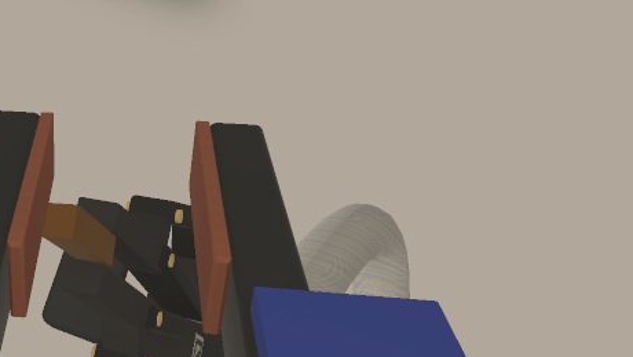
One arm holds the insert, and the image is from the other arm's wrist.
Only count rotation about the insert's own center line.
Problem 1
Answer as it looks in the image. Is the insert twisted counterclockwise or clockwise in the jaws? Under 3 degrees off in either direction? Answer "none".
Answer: Counterclockwise
